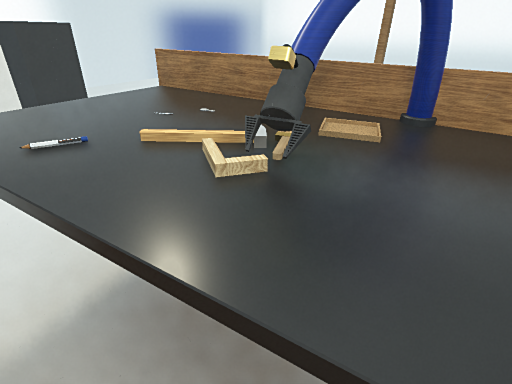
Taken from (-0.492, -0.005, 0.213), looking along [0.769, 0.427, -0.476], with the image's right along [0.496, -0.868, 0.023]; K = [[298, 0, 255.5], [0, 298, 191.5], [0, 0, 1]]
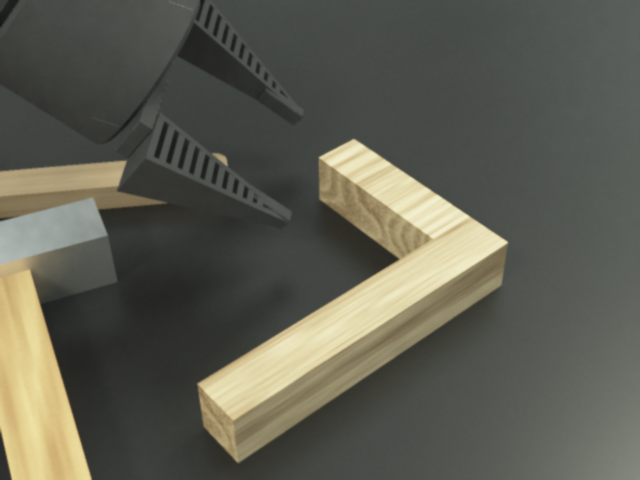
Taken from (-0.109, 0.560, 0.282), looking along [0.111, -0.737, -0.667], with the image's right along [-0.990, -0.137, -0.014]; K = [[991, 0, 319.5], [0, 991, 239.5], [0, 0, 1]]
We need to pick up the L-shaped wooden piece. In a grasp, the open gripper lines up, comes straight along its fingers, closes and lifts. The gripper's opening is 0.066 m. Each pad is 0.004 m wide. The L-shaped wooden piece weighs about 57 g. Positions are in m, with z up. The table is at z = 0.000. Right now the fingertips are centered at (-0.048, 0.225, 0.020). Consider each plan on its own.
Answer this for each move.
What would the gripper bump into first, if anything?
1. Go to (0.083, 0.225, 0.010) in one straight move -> The hammer
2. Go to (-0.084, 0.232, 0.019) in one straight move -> Nothing
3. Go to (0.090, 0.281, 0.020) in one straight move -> The hammer
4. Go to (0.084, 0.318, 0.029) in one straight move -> Nothing
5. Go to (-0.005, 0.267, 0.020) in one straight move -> Nothing
